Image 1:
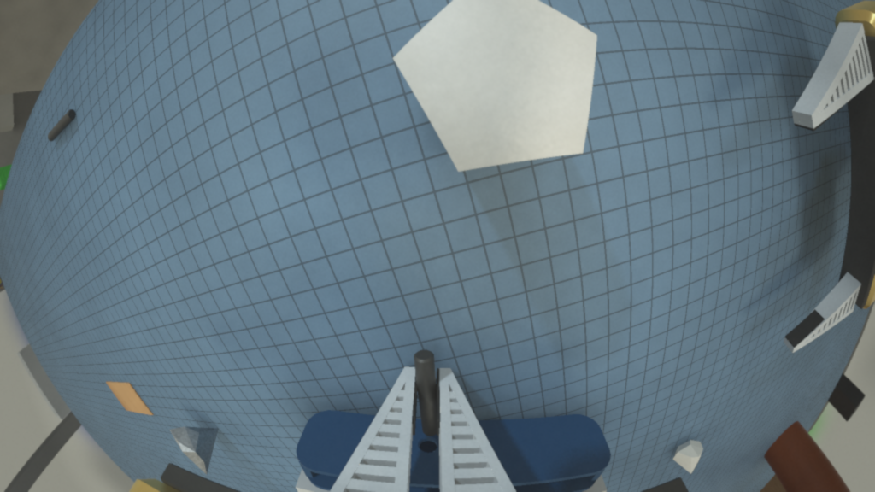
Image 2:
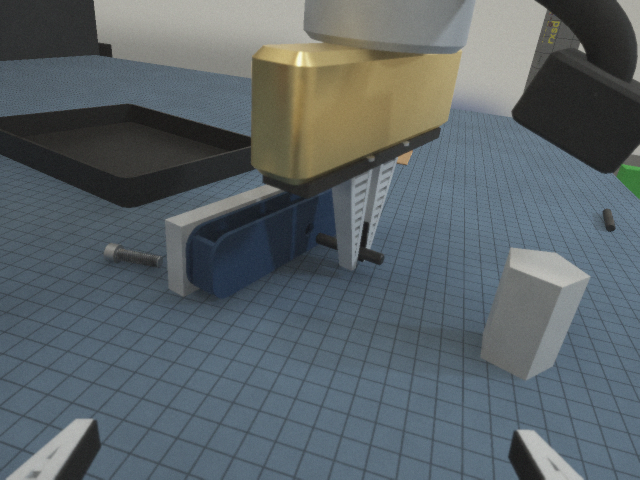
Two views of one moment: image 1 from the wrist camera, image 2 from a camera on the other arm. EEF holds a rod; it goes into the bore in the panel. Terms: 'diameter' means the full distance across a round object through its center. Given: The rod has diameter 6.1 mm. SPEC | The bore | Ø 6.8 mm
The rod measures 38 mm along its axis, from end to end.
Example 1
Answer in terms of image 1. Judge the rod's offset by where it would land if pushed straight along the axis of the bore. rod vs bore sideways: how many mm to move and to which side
1 mm, left
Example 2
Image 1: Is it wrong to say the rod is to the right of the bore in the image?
No
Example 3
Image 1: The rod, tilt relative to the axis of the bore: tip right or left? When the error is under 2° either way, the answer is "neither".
Right
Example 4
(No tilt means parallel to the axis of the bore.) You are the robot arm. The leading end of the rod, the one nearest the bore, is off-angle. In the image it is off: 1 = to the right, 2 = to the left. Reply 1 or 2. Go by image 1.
1
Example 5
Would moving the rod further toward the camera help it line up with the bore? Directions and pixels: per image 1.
Yes
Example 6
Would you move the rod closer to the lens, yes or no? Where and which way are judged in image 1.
Yes
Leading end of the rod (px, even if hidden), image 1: (430, 430)
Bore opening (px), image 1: (428, 444)
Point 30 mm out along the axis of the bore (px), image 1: (428, 392)
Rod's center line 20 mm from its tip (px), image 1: (427, 395)
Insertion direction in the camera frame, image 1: [-0.02, 0.94, 0.34]
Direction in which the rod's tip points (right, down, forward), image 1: [0.04, 0.94, 0.34]
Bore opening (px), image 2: (309, 229)
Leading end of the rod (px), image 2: (317, 237)
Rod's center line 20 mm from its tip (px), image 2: (351, 249)
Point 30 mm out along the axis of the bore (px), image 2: (357, 248)
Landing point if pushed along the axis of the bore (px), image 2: (308, 234)
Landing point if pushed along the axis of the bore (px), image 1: (430, 439)
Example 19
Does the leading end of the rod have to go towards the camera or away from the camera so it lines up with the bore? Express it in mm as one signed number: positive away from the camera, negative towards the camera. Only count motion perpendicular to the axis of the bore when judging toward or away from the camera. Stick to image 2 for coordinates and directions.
-1
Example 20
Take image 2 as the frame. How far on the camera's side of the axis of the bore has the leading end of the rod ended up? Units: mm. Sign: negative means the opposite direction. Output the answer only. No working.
-1
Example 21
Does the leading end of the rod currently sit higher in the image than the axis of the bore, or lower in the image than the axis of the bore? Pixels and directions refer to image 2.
Lower
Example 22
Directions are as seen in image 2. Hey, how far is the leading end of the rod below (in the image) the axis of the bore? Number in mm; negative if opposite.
2
